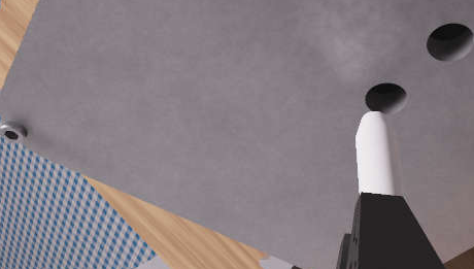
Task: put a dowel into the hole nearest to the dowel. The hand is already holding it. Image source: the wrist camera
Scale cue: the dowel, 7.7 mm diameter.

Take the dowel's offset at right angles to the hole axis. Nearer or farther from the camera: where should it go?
farther

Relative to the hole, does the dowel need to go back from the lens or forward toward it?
Back from the lens, 0.7 mm.

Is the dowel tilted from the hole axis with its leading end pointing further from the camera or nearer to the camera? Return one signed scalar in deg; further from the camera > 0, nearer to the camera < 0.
-1

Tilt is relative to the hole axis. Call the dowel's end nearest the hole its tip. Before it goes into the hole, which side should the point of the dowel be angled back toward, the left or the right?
It should be angled back toward the right.

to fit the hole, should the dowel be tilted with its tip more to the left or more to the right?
right

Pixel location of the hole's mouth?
(386, 99)

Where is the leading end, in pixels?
(374, 120)

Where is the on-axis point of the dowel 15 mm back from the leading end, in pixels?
(380, 179)

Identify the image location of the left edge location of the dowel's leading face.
(361, 121)

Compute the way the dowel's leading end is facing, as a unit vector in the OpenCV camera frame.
[0.00, -0.77, 0.64]

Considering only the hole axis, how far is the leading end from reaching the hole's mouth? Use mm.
6.7 mm

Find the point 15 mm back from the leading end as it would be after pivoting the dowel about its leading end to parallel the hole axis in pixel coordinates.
(375, 178)

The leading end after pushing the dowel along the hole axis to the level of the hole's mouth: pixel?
(373, 97)

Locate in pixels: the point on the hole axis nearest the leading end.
(387, 122)
